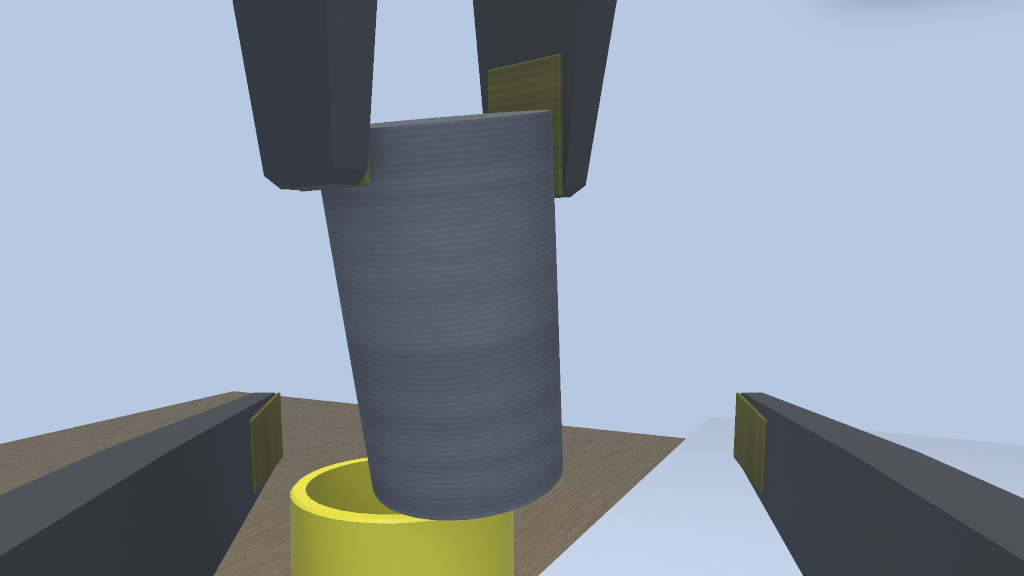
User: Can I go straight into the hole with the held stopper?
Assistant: No. Swing the held stopper's rear end 5.5° to the right and 9.7° away from the viewer, pivoting on its bottom. Move the held stopper 8.8 mm to the left and 9.5 mm away from the viewer. Then guide it straight in.

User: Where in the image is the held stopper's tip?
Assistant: [468, 471]

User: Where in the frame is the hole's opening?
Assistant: [403, 482]

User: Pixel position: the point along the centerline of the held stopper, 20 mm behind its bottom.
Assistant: [453, 325]

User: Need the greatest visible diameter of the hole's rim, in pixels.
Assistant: 192 px

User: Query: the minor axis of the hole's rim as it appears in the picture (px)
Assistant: 57 px

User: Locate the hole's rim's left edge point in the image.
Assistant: [306, 485]

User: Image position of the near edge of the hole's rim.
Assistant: [399, 514]

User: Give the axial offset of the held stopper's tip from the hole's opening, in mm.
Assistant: 4.0 mm

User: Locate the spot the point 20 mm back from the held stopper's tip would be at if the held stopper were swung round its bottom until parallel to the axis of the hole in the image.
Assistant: [467, 319]

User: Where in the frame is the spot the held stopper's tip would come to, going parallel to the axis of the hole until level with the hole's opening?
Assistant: [468, 501]

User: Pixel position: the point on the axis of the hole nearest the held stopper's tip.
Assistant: [403, 454]
